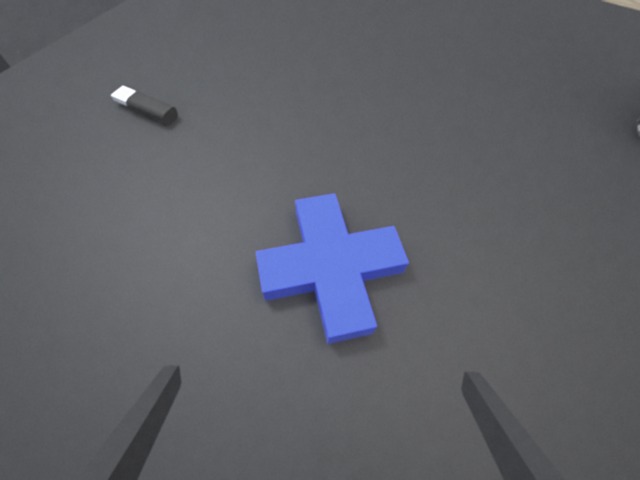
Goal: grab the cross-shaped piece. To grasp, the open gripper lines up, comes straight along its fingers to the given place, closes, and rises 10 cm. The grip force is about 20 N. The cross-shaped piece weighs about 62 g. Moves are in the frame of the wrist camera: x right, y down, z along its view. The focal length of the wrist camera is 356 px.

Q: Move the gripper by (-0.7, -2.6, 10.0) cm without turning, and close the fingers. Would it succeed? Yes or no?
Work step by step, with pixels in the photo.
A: Open fingertips: (231, 274) and (390, 278)
Their height above the table: 1.0 cm
Way in: clear.
The fingers overlap it by 1.3 cm from their tips.
Width at the pads: 6.6 cm
Once gripped, the pads press on it about 15° from head-on.
Weight: about 62 g
Center of mass: (331, 262)
The pads can hold that.
Answer: Yes

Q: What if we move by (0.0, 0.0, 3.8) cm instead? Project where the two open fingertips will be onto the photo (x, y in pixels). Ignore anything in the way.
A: (212, 343) and (430, 348)

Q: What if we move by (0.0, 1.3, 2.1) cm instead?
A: (200, 385) and (442, 390)

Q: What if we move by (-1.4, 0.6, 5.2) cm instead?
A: (192, 347) and (394, 352)

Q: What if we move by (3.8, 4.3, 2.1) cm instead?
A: (292, 458) and (533, 462)

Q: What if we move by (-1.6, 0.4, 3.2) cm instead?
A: (173, 356) and (400, 361)

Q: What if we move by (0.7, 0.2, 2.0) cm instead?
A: (215, 360) and (459, 366)

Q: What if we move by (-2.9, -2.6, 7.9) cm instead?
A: (184, 277) and (359, 281)
